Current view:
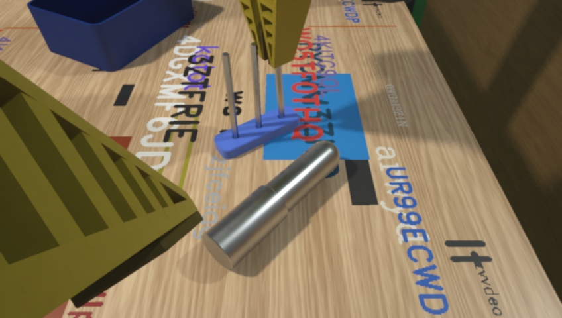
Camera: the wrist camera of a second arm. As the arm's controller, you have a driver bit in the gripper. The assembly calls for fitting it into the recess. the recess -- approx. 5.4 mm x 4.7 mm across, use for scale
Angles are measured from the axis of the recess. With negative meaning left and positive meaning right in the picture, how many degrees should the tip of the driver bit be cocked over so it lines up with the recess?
-3°

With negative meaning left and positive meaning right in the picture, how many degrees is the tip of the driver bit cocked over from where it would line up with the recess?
3°
